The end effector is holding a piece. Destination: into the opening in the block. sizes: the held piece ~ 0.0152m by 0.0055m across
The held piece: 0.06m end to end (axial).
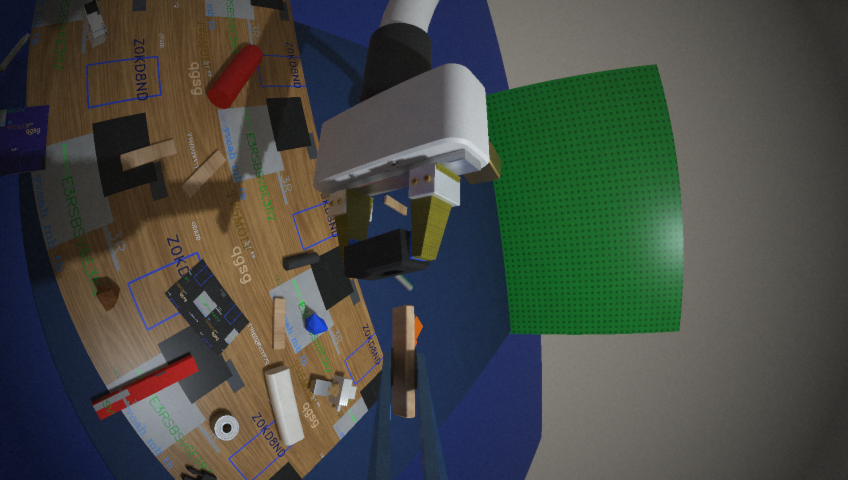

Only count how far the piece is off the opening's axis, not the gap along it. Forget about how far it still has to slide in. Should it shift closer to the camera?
No

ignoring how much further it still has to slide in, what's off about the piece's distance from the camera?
it's too close

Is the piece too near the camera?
Yes

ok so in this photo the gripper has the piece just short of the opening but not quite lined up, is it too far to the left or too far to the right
too far to the right

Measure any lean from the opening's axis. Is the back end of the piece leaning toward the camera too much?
Yes

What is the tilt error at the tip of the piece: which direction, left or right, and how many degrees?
Right, 5°

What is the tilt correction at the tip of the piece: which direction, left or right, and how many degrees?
Left, 5°
